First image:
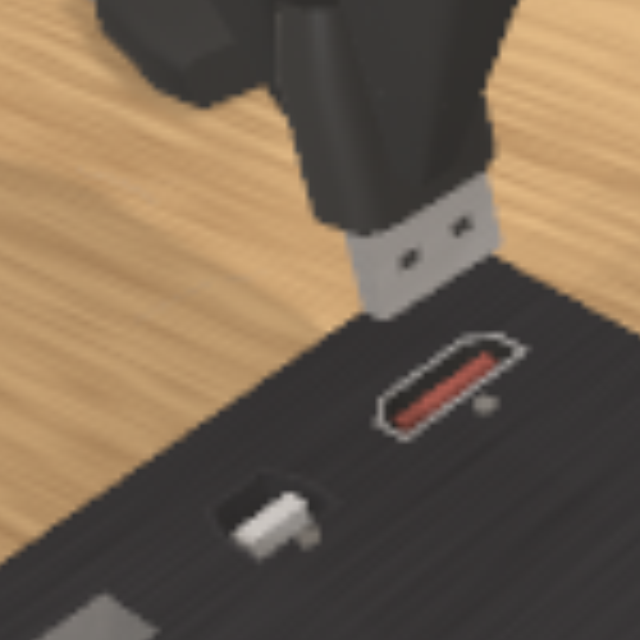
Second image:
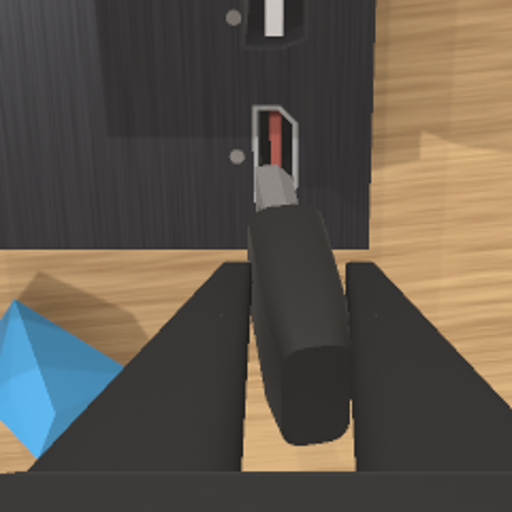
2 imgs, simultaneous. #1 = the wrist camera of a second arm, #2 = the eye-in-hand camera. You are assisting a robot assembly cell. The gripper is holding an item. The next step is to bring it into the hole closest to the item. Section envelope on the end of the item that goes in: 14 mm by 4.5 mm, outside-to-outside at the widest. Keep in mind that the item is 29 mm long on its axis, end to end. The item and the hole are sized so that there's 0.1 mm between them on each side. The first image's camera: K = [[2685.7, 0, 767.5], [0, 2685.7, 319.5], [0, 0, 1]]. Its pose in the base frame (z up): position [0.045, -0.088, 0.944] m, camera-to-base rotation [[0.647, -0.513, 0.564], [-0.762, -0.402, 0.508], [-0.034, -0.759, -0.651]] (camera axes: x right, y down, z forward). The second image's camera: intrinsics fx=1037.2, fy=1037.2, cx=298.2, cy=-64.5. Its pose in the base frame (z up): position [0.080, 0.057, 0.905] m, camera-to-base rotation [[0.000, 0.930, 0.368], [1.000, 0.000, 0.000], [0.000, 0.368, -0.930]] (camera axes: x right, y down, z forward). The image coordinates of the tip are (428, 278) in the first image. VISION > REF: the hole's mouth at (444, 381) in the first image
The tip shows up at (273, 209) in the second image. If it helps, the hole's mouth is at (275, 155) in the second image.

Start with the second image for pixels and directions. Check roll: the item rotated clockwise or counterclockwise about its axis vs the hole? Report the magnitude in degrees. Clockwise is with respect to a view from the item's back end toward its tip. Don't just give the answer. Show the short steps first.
Across its tip, its midline runs from (255, 211) to (291, 207)
Matched to the hole, that would run from (255, 211) to (291, 207)
So it's rolled about 0°
Answer: 0 deg
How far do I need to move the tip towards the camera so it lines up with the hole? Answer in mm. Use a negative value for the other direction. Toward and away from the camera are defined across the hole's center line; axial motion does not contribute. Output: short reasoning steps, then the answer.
The second image: tip at (273, 209), hole at (275, 155)
The first image: tip at (428, 278), hole at (444, 381)
Let g be the gap along the axis, d the offset away from the second image's camera, and s the offset to the right in the second image
s ≈ 0.0 mm
In the second image it looks 6.6 mm out along the axis: 0.55 g + 0.83 d = 6.6
In the first image it looks 0.0 mm across the axis (right is positive): 0.8 d - 0.59 s = 0.0
Solving: g = 12.0 mm, d = 0.0 mm
Answer: 0.0
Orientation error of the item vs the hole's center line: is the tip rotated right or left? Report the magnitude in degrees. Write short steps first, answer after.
Tip at (273, 209)
20 mm back along its center line: (300, 328)
If it were straight, that would be at (269, 323)
The difference has a component of 31.8 px right
At about 9.29 px/mm, that's 31.8 / 9.29 = 3.4 mm
Its back end leans asin(3.4 / 20) = 10° that way, so its tip points left
Answer: Left, 10 deg
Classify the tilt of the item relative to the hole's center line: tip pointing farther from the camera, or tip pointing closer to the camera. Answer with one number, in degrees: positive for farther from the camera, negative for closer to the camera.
-2
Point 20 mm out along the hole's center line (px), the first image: (417, 205)
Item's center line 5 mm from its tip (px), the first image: (416, 228)
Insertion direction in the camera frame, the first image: [0.03, 0.76, 0.65]
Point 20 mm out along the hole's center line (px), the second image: (271, 251)
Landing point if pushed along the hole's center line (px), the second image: (275, 155)
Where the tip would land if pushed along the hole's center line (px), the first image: (443, 382)
